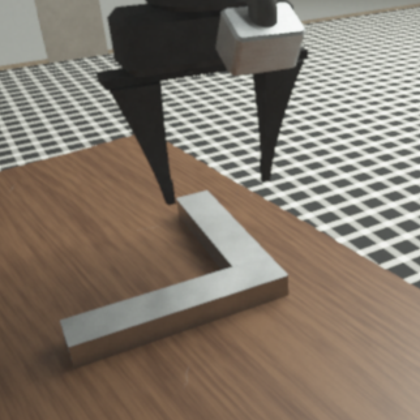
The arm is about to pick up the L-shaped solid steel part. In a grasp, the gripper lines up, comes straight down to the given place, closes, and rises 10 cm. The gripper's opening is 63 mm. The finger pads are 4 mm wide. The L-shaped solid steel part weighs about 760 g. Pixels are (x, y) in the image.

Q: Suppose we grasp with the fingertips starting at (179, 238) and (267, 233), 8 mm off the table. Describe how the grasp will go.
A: It swings in the fingers, since they grip too far from its center of mass.
